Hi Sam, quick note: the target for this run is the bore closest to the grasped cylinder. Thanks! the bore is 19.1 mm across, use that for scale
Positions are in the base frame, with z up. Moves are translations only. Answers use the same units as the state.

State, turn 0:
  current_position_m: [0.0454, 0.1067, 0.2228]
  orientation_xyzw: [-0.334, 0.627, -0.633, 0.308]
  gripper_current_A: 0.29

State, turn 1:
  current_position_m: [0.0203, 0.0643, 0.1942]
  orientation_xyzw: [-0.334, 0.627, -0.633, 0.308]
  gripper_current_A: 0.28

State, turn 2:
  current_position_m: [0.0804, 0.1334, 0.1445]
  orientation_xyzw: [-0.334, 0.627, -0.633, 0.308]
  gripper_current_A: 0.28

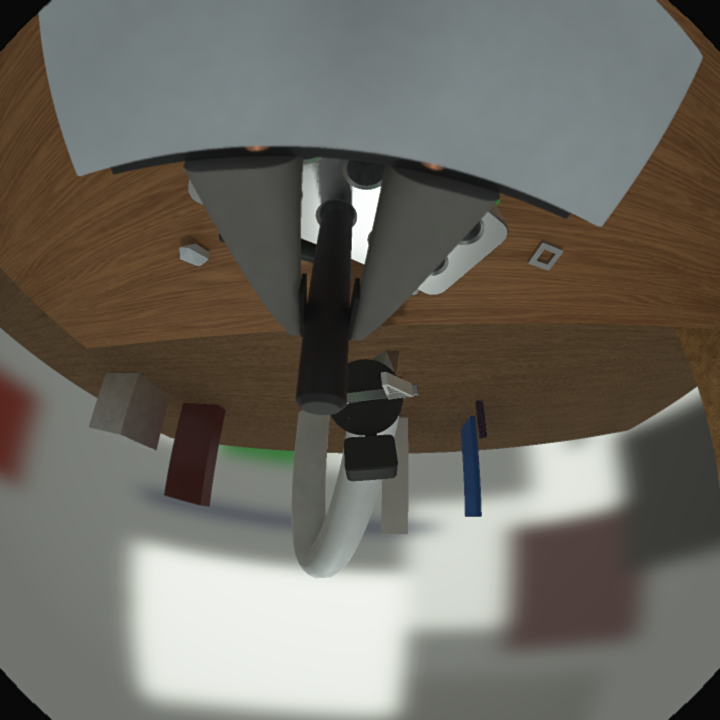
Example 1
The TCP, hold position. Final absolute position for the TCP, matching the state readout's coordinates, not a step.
[0.0804, 0.1334, 0.1445]
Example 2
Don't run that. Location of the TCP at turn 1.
[0.0203, 0.0643, 0.1942]
